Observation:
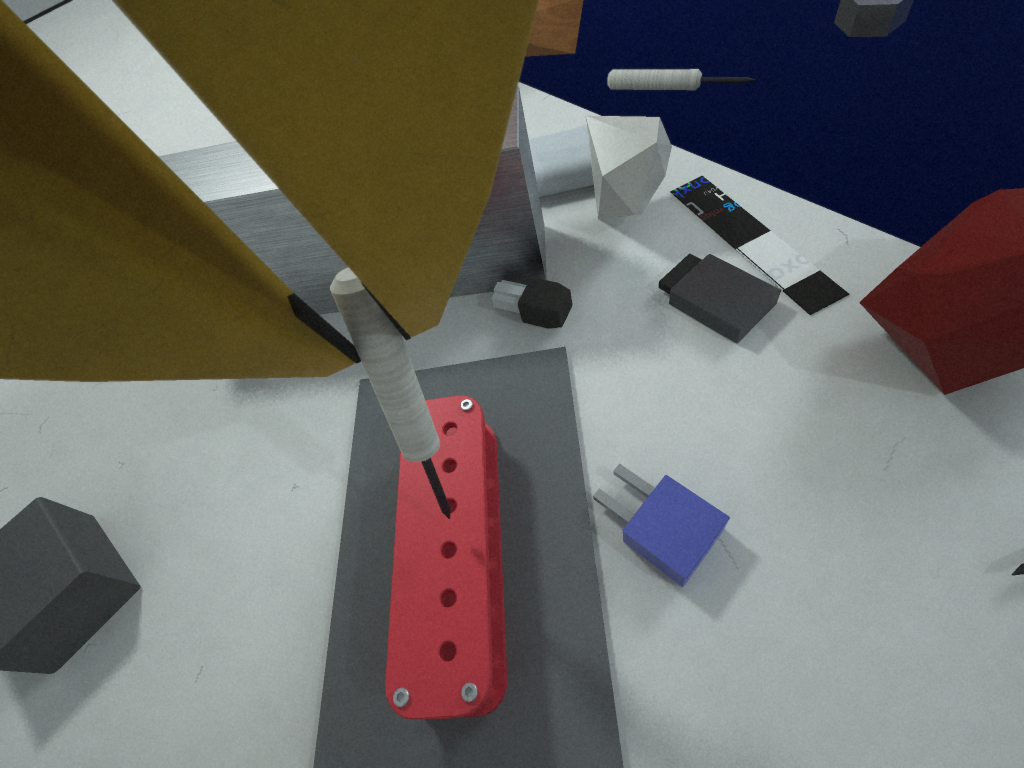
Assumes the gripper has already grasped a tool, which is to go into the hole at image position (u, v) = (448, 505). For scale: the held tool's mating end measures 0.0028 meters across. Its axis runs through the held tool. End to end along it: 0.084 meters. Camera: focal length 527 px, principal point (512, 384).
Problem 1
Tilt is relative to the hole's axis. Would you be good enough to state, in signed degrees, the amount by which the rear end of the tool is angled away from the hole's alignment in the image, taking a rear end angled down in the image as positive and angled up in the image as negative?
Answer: -19°

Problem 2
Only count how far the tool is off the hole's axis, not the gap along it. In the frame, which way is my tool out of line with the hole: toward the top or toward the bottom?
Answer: bottom

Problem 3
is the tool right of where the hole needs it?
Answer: yes

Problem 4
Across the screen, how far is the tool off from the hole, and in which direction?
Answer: 3.4 mm to the right
